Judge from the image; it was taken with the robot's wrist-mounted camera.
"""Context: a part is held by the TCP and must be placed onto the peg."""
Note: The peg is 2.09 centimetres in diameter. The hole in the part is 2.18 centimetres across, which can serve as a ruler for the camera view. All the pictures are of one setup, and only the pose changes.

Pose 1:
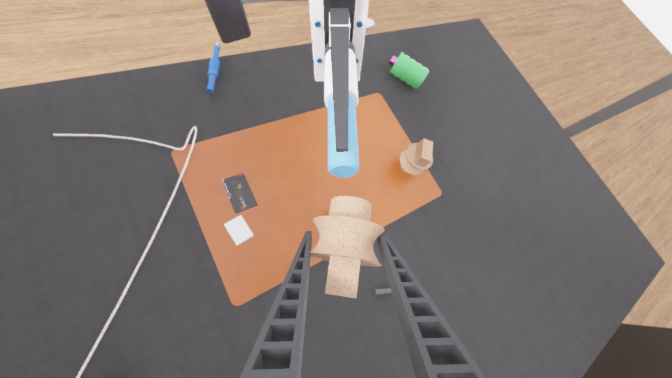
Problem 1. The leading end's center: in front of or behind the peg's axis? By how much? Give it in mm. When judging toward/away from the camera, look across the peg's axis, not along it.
0 mm
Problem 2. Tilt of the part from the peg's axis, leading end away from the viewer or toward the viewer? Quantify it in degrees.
Toward, 4°
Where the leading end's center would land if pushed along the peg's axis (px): [349, 171]
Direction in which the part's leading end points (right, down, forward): [0.14, -0.93, 0.35]
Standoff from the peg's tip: 22 mm

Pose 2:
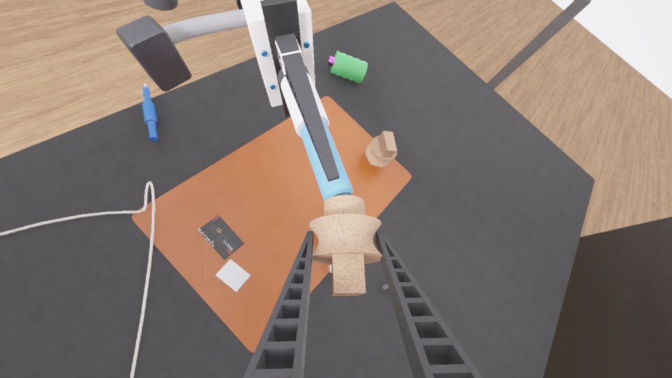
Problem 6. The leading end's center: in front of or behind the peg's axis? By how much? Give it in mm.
In front, 6 mm
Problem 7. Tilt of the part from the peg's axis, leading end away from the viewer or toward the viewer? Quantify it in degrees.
Away, 4°
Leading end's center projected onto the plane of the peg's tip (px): [340, 193]
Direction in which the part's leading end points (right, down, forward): [-0.02, -0.91, 0.42]
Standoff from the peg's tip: 6 mm

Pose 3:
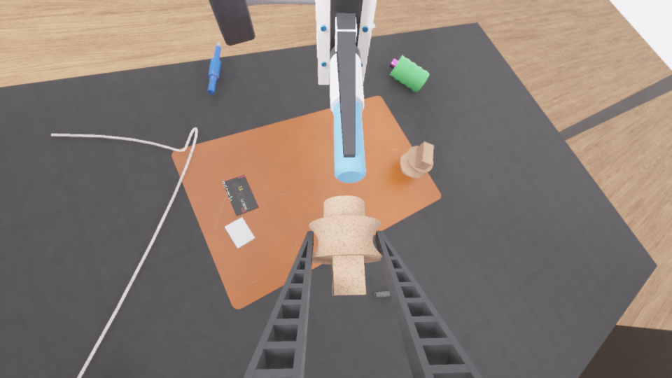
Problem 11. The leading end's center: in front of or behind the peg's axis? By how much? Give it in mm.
In front, 1 mm
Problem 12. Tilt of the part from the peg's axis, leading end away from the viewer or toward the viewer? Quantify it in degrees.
Toward, 2°
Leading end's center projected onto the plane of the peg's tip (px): [343, 176]
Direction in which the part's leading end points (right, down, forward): [-0.02, -0.92, 0.39]
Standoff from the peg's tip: 18 mm

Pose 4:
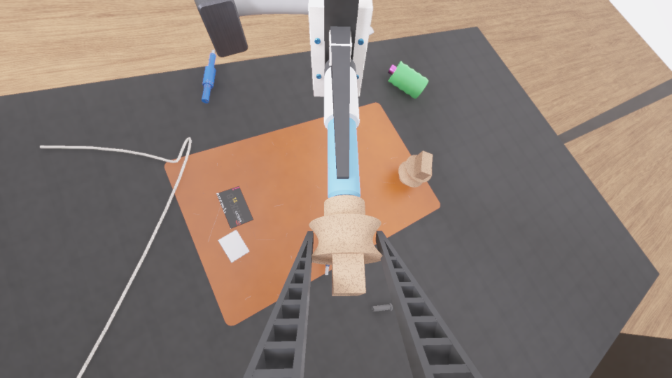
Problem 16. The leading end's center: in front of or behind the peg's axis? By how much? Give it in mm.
0 mm
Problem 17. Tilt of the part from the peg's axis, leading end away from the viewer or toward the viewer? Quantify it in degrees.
0°
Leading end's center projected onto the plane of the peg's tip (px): [344, 199]
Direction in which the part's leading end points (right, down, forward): [-0.02, -0.91, 0.42]
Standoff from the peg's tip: 2 mm

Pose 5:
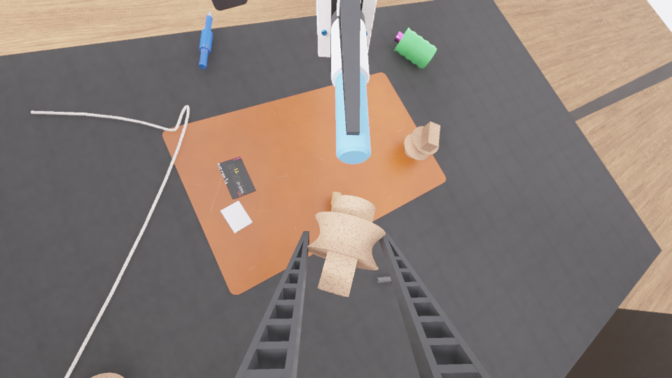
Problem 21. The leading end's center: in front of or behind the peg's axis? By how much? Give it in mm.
Behind, 17 mm
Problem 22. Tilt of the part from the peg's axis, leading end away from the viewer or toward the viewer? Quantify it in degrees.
Away, 3°
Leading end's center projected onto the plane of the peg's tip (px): [354, 169]
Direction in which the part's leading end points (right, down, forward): [0.27, -0.89, 0.38]
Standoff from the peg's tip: 24 mm

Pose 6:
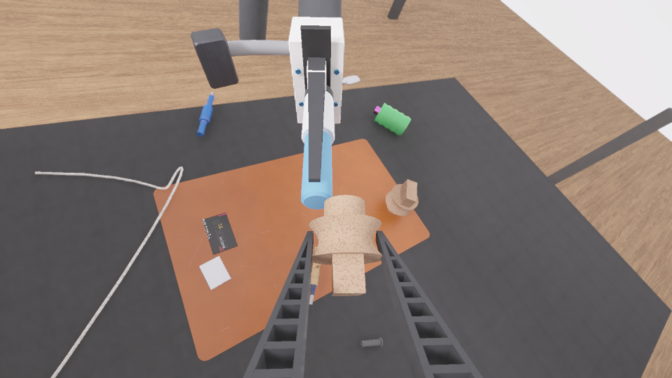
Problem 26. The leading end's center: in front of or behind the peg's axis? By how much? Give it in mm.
In front, 5 mm
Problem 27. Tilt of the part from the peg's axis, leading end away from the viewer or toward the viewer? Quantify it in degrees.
Toward, 11°
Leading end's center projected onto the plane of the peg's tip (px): [344, 198]
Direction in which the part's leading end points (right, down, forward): [-0.02, -0.91, 0.42]
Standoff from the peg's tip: 3 mm

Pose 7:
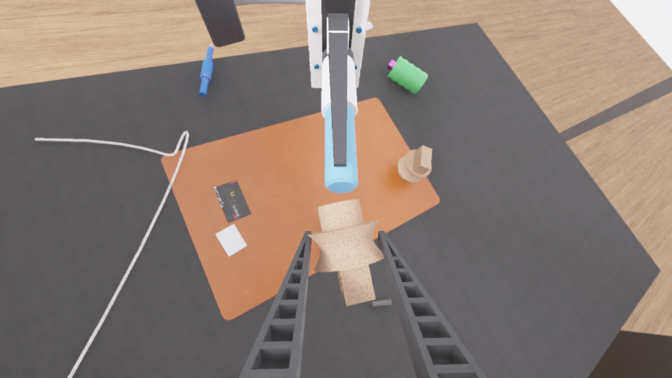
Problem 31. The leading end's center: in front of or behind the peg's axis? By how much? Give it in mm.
0 mm
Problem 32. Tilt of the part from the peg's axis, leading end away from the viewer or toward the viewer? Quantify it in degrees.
Toward, 18°
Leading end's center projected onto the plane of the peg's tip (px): [337, 187]
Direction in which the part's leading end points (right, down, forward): [-0.20, -0.97, 0.11]
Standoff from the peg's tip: 11 mm

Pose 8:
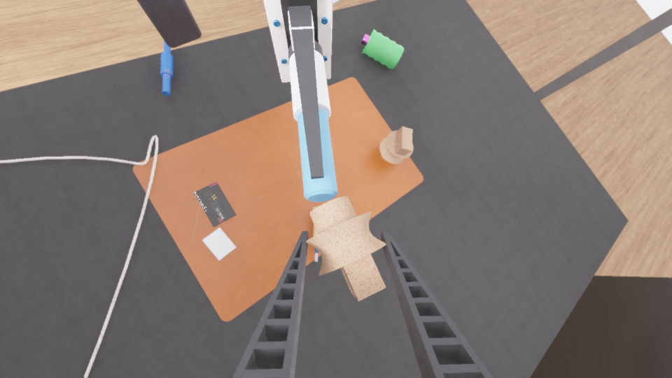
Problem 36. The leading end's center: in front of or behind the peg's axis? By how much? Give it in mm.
0 mm
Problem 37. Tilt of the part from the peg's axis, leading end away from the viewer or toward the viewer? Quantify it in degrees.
Toward, 5°
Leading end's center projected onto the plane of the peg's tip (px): [327, 197]
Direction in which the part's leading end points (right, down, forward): [-0.41, -0.89, 0.20]
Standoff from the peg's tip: 5 mm
